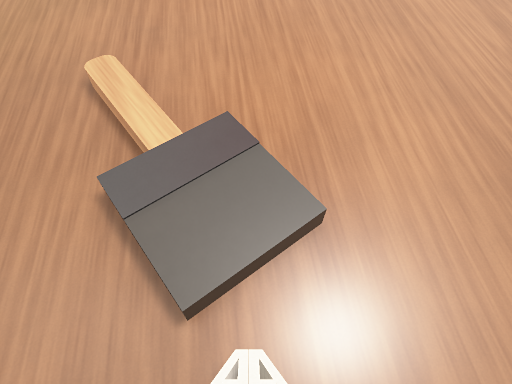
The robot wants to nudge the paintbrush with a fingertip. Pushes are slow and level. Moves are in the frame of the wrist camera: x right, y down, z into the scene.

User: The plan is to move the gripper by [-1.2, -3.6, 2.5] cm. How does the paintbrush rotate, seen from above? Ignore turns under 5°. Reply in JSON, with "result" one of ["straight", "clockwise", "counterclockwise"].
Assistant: {"result": "straight"}
